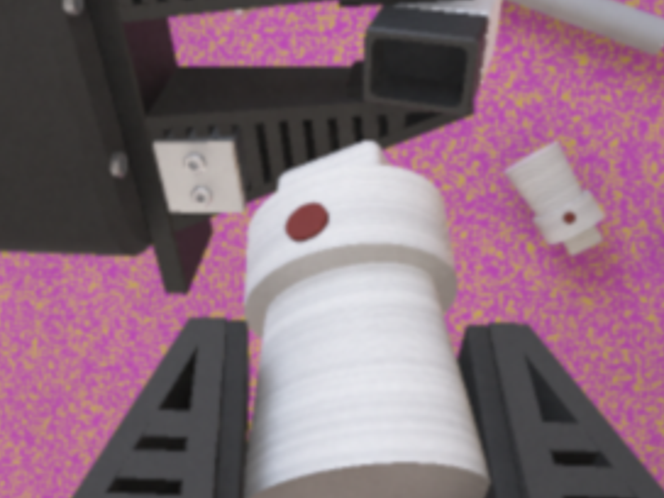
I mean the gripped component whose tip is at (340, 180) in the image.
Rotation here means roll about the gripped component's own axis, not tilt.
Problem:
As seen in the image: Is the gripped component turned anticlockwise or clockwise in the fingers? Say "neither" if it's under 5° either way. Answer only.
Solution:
anticlockwise
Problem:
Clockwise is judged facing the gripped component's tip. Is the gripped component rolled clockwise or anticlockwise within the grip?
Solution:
clockwise
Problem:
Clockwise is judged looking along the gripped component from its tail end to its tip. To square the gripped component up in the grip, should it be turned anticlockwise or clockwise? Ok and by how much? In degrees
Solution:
28.5° clockwise
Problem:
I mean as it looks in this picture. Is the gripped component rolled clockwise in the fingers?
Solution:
no
